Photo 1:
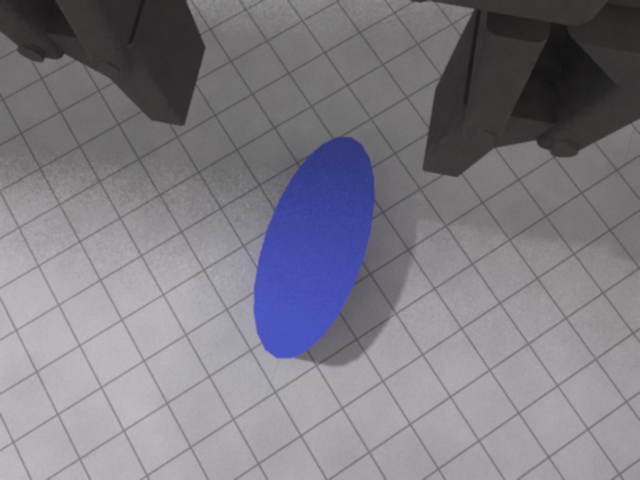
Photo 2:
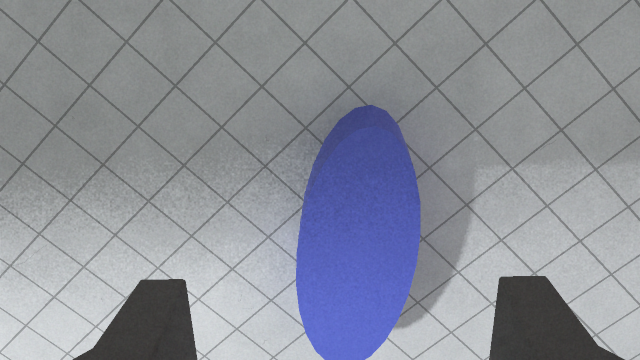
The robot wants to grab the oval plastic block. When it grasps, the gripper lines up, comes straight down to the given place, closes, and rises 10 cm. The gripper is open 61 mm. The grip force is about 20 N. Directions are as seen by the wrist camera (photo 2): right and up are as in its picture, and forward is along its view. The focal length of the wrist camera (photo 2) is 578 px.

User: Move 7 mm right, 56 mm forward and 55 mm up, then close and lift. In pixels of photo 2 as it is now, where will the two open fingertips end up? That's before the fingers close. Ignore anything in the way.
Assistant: (255, 97) and (458, 93)

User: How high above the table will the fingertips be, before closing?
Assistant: 8 mm

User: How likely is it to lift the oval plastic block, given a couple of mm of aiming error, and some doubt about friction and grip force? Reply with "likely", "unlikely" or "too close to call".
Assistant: too close to call

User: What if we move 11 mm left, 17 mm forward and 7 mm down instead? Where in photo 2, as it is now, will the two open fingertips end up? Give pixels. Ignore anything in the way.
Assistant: (161, 338) and (424, 337)
